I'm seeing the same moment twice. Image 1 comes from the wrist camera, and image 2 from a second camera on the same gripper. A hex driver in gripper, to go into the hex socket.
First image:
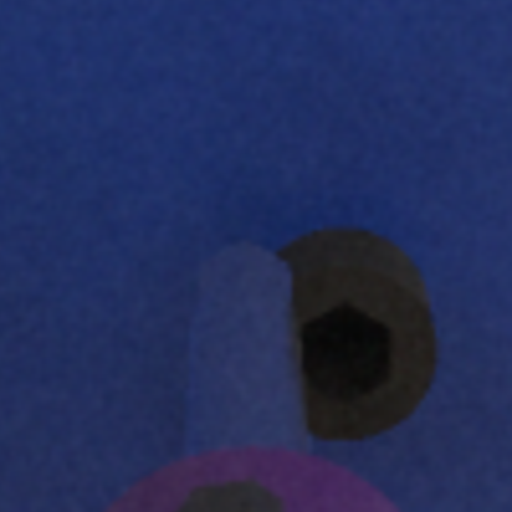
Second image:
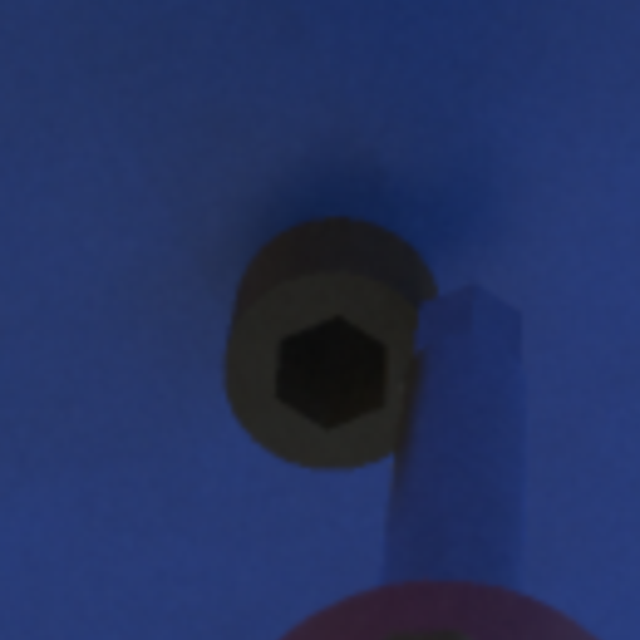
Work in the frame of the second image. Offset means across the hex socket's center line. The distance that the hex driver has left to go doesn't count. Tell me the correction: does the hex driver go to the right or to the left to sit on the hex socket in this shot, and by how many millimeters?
To the left, 10 millimeters
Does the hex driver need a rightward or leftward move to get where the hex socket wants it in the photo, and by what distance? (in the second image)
Leftward, 10 mm
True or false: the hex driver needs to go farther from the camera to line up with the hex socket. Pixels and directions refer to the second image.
True
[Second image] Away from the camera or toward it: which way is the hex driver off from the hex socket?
toward
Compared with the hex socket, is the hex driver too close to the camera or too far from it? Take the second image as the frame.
Too close
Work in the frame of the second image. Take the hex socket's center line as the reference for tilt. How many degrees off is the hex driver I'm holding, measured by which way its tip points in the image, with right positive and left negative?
2.6°
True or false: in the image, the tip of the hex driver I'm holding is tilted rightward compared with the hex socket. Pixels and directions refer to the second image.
True
